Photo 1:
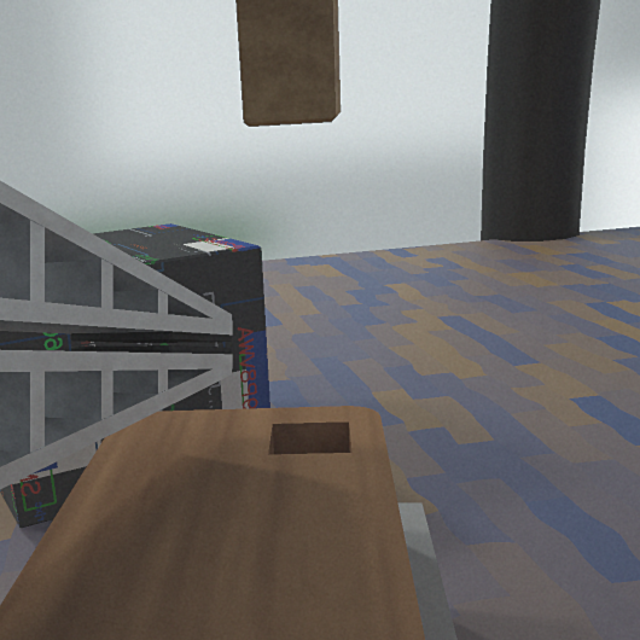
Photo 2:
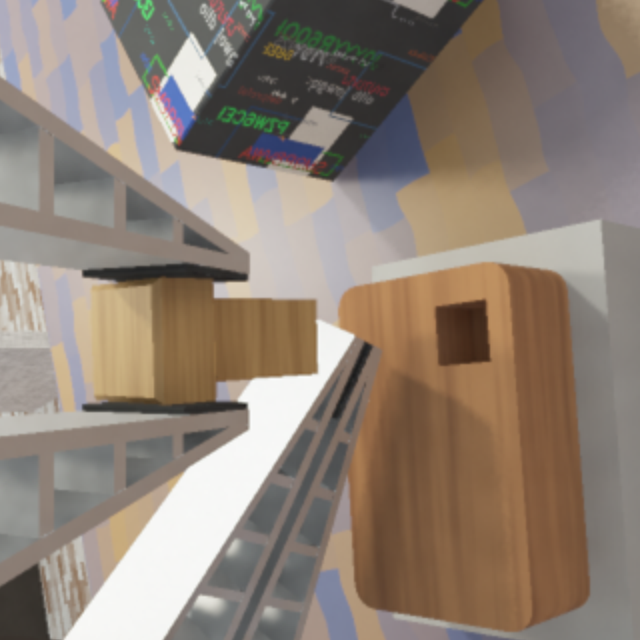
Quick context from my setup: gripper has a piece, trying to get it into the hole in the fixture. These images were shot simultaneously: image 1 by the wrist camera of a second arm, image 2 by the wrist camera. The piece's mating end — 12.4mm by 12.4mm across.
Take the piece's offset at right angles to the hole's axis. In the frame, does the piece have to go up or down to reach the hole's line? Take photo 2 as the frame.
It has to go up in the frame.
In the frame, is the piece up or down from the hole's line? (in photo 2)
It's down from the line in the frame.
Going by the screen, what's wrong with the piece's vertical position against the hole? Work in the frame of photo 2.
It's low
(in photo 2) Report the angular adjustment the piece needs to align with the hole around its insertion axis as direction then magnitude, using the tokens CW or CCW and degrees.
CCW 5
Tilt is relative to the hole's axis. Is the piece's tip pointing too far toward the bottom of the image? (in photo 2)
No
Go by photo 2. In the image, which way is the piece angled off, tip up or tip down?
Tip up
